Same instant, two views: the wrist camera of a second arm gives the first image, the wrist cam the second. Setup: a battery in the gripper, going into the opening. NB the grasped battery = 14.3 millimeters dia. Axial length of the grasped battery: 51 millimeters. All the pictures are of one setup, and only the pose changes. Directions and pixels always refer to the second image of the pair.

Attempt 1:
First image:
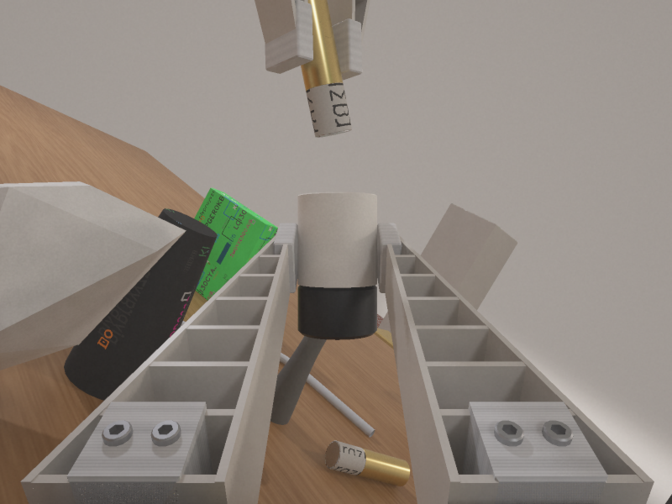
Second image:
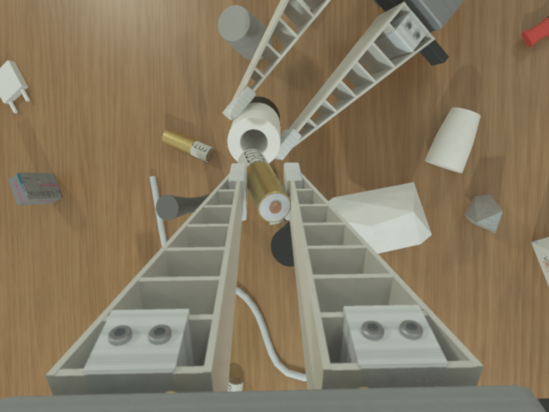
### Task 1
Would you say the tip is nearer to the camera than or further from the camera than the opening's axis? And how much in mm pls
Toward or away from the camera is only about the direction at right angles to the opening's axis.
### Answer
further, 2.1 mm
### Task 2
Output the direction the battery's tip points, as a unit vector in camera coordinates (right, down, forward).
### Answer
[-0.25, -0.46, 0.85]
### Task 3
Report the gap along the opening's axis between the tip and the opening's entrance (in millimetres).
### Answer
23.3 mm

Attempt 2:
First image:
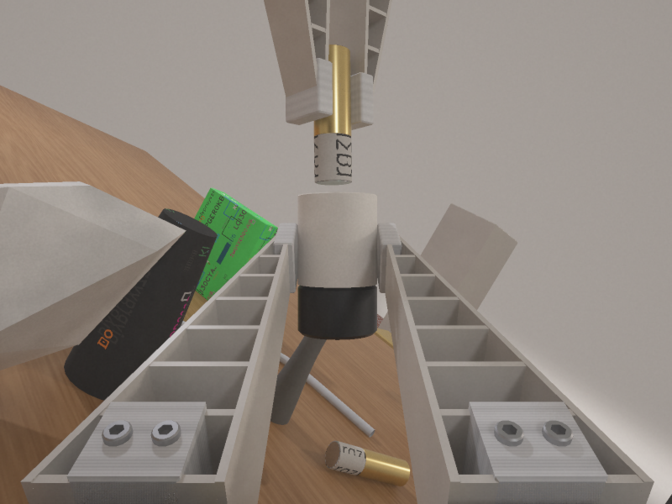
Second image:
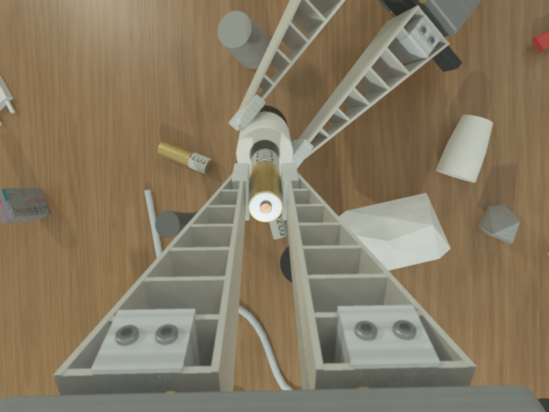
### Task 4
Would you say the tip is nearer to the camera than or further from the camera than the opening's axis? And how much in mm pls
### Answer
further, 2.2 mm
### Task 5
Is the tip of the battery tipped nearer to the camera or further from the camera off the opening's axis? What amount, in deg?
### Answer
nearer, 1°
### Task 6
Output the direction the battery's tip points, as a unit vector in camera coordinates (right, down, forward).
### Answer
[-0.03, -0.46, 0.89]
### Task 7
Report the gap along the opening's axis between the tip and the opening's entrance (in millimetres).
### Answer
4.9 mm

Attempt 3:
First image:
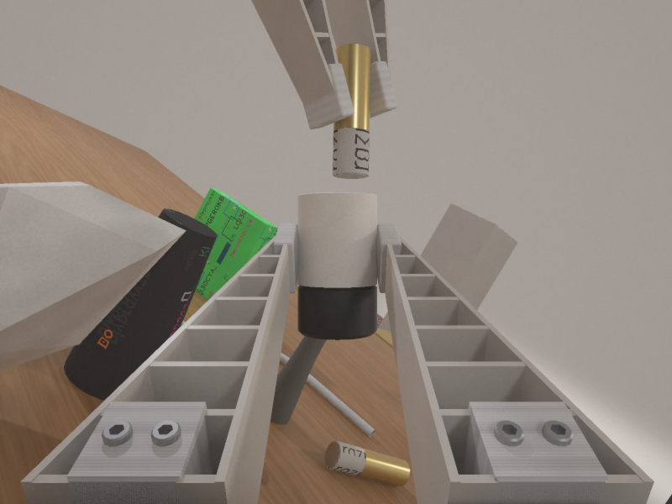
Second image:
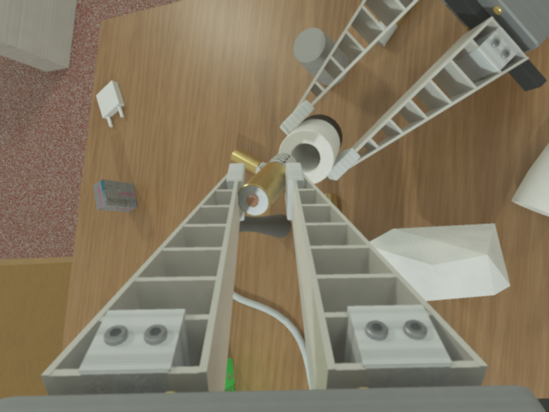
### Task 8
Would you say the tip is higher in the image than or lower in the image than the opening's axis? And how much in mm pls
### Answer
lower, 2.6 mm
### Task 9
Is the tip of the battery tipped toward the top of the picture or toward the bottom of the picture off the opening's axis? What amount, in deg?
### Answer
up, 1°
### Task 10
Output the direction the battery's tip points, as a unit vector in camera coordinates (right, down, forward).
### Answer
[0.27, -0.36, 0.89]
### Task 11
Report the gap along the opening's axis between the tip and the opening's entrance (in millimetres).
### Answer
8.2 mm

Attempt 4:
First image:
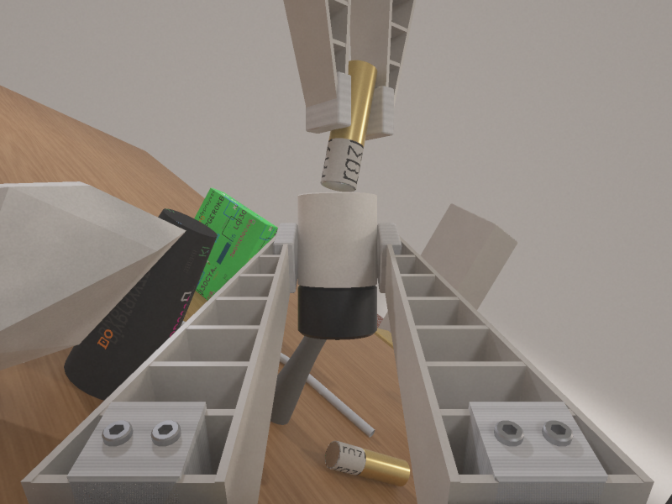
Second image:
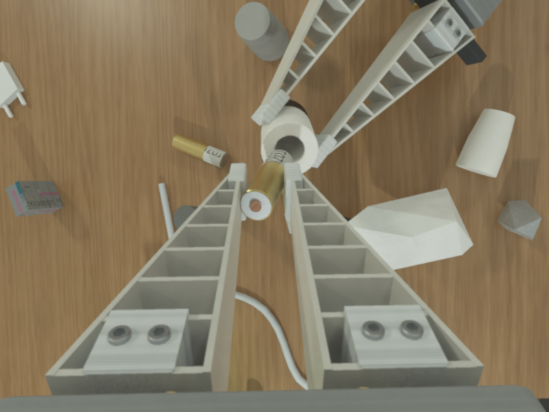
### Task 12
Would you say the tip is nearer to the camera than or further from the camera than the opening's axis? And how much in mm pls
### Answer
further, 4.4 mm
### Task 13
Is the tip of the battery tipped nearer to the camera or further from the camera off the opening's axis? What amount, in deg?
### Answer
further, 2°
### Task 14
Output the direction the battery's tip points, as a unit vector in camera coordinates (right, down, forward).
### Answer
[0.21, -0.44, 0.88]
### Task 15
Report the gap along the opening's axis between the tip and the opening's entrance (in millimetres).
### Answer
3.9 mm
